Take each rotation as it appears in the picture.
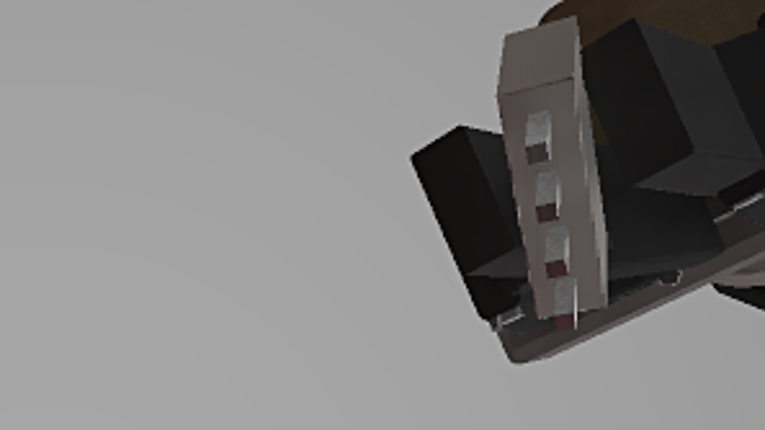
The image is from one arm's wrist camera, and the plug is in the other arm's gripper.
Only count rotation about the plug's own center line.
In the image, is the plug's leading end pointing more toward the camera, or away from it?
Toward
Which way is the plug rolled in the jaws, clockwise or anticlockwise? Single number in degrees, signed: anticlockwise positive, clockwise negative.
-20
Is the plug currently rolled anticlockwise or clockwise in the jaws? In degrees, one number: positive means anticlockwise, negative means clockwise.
-20
